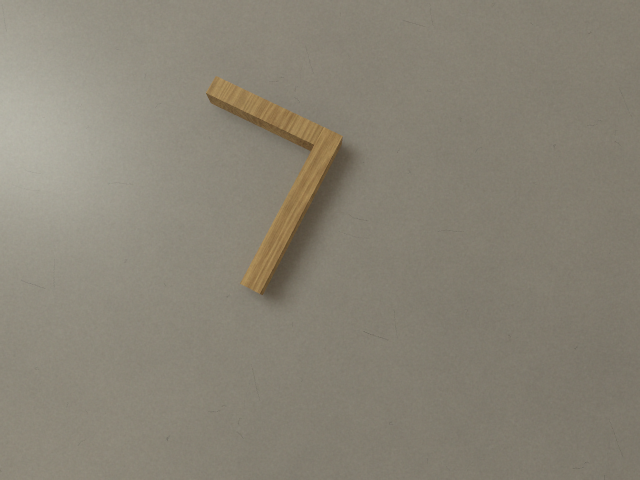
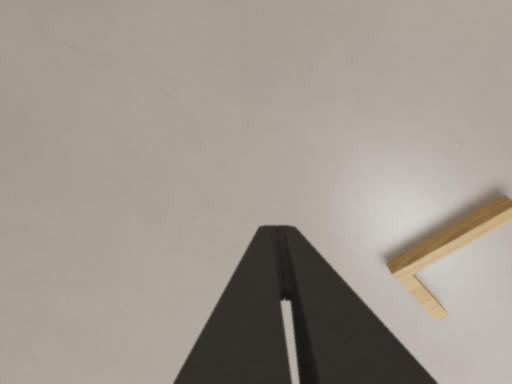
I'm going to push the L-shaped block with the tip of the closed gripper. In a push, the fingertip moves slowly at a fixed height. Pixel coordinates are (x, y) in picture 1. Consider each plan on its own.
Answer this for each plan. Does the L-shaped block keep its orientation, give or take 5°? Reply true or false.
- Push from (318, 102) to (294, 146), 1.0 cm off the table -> true
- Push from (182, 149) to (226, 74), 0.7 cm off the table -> false
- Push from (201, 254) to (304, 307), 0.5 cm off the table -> false
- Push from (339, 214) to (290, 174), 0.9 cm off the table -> true
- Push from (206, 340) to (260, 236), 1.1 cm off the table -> true
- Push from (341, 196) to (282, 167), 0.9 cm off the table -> true
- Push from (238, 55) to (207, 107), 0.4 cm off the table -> false
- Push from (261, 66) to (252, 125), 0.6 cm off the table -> false
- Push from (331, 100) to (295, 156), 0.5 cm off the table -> true
